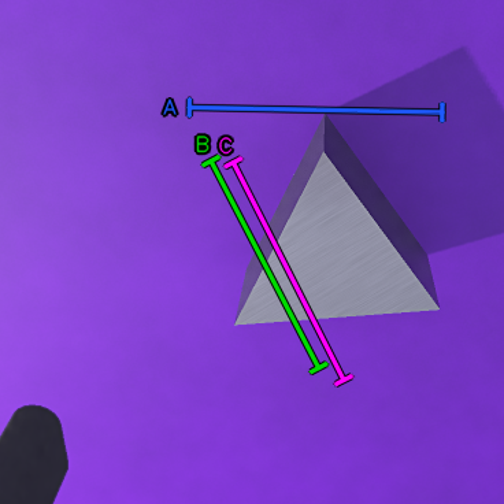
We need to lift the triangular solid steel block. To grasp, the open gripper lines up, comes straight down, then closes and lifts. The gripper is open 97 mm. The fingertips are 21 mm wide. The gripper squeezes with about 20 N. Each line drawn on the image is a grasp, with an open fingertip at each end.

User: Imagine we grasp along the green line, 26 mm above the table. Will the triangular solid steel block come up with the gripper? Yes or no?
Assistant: No
